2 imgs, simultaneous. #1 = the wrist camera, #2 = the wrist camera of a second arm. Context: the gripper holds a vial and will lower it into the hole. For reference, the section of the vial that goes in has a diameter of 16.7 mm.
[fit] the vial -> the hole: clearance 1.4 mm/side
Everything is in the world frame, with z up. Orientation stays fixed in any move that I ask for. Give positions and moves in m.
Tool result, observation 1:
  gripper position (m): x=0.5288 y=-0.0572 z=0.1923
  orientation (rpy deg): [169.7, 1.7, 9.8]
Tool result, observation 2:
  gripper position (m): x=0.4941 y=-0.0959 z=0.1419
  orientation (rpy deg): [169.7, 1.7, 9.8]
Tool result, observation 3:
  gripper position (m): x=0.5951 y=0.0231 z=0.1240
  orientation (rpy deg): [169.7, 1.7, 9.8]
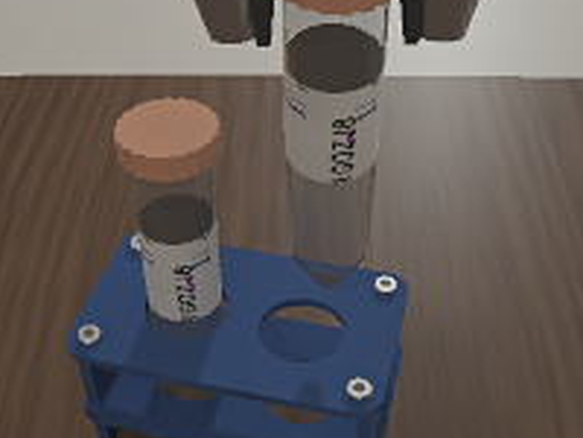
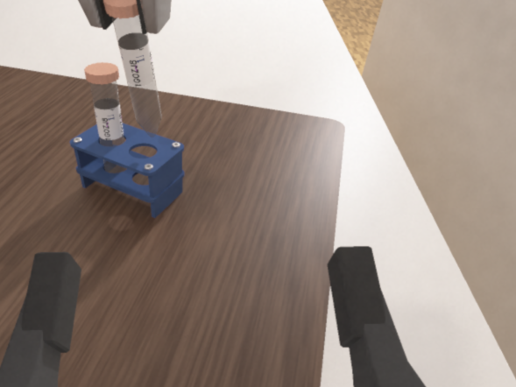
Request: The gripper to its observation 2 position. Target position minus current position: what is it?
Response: x=-0.1010 y=-0.1190 z=0.0179

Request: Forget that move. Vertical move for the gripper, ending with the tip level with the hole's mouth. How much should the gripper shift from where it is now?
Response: x=0.0000 y=0.0000 z=-0.0104

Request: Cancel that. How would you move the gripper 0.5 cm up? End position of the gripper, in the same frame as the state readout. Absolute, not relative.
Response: x=0.5951 y=0.0231 z=0.1290

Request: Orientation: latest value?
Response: [169.7, 1.7, 9.8]
